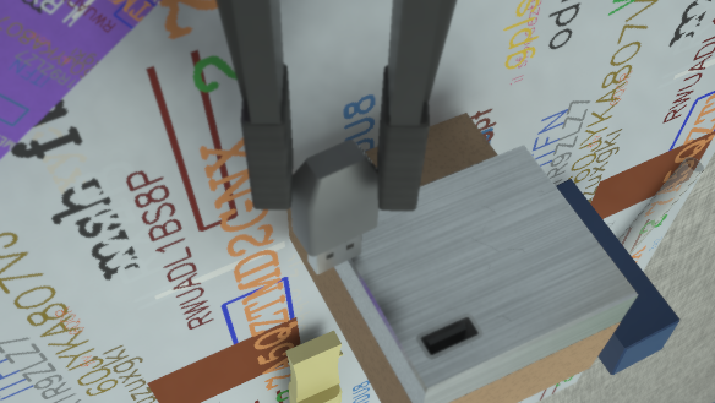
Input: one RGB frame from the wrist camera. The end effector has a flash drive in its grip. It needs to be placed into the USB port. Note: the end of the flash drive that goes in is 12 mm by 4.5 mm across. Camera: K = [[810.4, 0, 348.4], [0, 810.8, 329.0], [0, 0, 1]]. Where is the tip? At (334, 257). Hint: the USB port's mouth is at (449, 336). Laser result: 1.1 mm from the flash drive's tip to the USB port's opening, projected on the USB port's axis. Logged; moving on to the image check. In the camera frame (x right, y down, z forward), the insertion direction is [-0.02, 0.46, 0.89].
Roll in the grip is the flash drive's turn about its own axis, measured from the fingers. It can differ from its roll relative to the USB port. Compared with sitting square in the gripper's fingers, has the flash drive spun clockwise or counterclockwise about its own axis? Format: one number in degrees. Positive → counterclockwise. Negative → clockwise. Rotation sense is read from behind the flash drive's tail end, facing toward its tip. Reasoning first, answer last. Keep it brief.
Across its tip, its midline runs from (312, 268) to (357, 247)
Square in the fingers, that would run from (309, 257) to (360, 257)
So it's rolled about 30° counterclockwise
=> 30
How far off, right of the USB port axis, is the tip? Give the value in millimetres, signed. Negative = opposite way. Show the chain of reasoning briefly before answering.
Tip at (334, 257), USB port at (449, 336)
Gap along the axis ≈ 1.1 mm
Pushed straight in, it lands at (334, 260)
Its miss has a component of 123.6 px left
Scale that way ≈ 4.37 px/mm
Offset = 123.6 / 4.37 = 28.3 mm
=> -28.3
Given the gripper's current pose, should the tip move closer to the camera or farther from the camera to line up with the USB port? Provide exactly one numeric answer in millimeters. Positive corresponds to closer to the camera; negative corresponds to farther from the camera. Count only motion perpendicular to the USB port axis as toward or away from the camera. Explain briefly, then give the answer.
Tip at (334, 257), USB port at (449, 336)
Gap along the axis ≈ 1.1 mm
Pushed straight in, it lands at (334, 260)
Its miss has a component of 60.5 px farther from the camera
Scale that way ≈ 3.78 px/mm
Offset = 60.5 / 3.78 = 16.0 mm
=> 16.0
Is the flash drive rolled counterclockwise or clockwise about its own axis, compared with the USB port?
Counterclockwise
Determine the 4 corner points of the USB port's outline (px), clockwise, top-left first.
(419, 337), (468, 316), (479, 334), (430, 356)
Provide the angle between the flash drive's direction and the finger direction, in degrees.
0
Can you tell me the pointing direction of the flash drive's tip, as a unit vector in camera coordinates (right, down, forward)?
[-0.02, 0.46, 0.89]
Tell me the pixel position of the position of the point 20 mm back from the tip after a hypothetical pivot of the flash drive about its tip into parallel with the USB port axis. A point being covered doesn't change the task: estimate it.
(335, 206)
